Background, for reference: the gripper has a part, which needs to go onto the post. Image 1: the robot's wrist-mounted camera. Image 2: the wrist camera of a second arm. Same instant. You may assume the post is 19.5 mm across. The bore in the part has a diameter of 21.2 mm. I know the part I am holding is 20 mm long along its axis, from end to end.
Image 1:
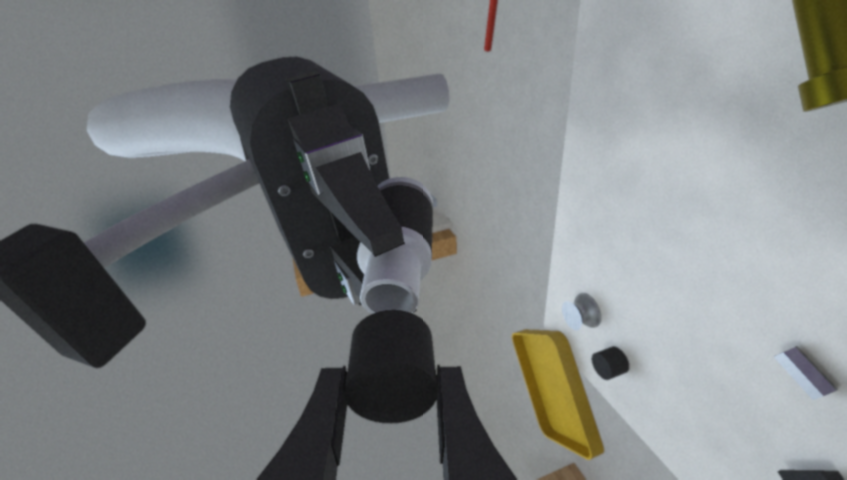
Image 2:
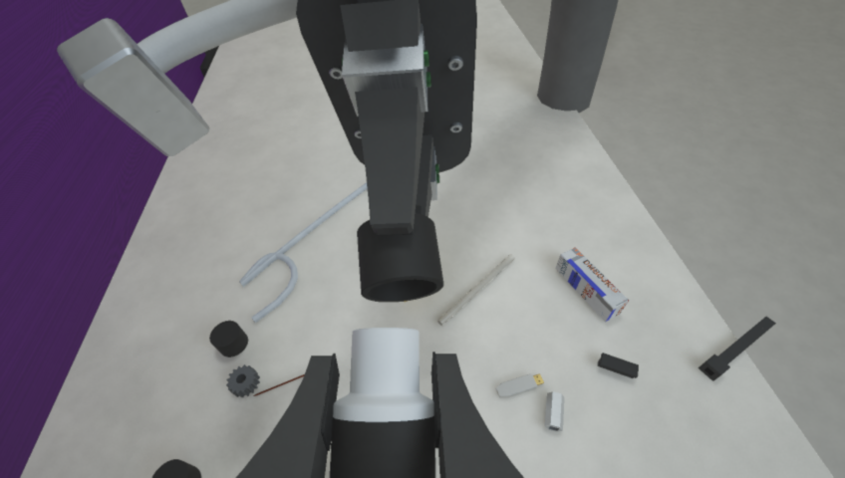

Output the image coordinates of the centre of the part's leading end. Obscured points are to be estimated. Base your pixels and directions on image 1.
[392, 339]

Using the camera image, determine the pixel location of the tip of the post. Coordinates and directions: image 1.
[388, 300]

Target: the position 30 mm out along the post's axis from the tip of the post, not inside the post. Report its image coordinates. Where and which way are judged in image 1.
[377, 383]

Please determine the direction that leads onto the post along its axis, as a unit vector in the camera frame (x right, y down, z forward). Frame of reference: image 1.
[0.04, -0.63, 0.77]

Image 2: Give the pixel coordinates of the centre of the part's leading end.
[402, 290]

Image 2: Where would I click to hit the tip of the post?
[385, 330]

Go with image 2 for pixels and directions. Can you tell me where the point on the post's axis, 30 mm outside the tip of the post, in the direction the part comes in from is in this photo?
[387, 233]

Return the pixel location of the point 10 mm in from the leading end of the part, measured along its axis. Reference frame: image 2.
[399, 260]

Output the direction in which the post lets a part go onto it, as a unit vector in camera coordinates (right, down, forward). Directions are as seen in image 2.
[0.01, 0.95, -0.30]

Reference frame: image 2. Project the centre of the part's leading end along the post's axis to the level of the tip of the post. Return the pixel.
[402, 330]

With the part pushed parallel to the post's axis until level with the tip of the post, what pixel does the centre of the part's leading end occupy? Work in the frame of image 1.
[395, 310]

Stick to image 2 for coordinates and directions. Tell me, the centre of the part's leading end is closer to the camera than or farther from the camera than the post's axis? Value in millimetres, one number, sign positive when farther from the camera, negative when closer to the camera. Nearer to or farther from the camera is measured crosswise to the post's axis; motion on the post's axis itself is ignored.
1.4

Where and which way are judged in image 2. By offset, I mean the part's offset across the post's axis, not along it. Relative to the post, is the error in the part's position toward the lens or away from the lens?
Away from the lens

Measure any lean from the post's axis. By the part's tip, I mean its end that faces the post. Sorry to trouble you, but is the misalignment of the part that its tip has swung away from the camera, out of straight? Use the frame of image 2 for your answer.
No

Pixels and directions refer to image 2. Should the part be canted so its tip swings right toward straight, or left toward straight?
Left

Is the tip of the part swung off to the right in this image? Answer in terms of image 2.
Yes.

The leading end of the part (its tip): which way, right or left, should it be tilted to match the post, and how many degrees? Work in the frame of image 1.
Right, 4.4°

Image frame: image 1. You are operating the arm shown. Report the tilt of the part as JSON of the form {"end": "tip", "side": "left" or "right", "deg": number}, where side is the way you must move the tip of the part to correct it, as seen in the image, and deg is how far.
{"end": "tip", "side": "right", "deg": 4.4}
